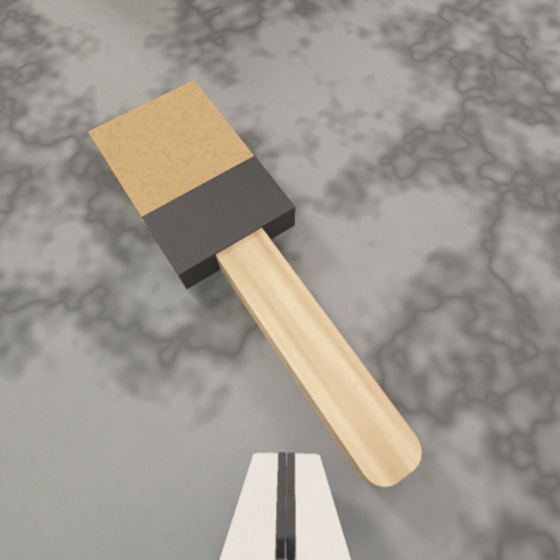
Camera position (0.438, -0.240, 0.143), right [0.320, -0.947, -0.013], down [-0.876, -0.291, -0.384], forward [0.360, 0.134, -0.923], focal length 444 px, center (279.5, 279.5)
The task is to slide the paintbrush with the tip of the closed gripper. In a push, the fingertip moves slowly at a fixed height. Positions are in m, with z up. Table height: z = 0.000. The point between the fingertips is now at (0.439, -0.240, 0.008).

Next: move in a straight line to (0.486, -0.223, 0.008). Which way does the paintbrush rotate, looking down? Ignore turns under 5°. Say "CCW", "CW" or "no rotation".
CCW
